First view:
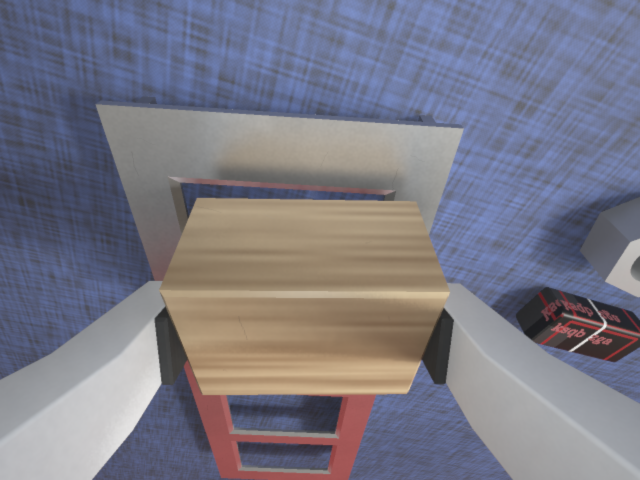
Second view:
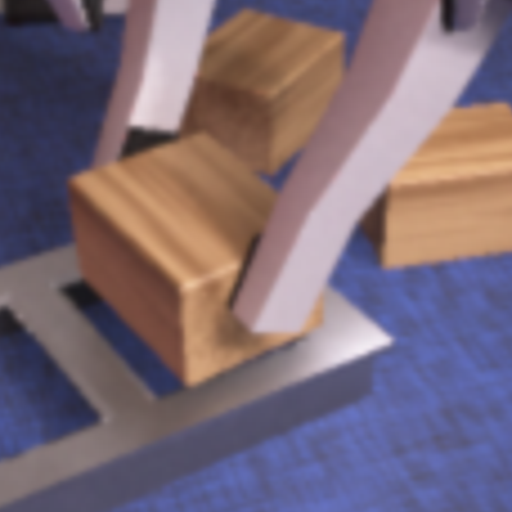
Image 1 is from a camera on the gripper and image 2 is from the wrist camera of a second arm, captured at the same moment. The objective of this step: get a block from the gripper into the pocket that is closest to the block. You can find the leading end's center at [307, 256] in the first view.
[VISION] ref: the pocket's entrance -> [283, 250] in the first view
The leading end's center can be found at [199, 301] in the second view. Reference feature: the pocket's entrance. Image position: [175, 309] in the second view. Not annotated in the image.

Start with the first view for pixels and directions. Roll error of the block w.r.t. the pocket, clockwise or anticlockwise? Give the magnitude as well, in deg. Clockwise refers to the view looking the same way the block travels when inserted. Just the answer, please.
Anticlockwise, 2°
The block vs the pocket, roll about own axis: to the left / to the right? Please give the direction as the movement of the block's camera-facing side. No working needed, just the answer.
Left
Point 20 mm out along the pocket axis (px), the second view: [170, 236]
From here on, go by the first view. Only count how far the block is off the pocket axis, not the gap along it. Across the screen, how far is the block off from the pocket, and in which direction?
6.1 mm to the right
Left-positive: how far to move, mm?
6.1 mm
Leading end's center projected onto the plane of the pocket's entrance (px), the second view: [200, 319]
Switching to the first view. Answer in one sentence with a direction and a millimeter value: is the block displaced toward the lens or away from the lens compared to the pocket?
It is displaced 3.4 mm toward the lens.
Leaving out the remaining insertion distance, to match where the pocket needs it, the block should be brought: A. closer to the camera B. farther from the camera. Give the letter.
B
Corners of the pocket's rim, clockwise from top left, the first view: [178, 184], [386, 197], [364, 300], [202, 291]
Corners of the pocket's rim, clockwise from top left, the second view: [57, 283], [191, 237], [298, 337], [156, 394]
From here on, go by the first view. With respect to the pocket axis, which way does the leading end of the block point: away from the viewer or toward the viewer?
Toward
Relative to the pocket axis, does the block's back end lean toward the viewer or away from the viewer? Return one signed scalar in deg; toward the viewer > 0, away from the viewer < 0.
-2
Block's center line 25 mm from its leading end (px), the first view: [306, 346]
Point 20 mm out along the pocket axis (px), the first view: [274, 310]
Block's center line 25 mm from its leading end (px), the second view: [193, 209]
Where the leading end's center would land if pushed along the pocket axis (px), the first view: [307, 242]
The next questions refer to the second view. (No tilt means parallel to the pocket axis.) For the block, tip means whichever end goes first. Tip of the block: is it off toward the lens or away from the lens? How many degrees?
Away from the lens, 3°
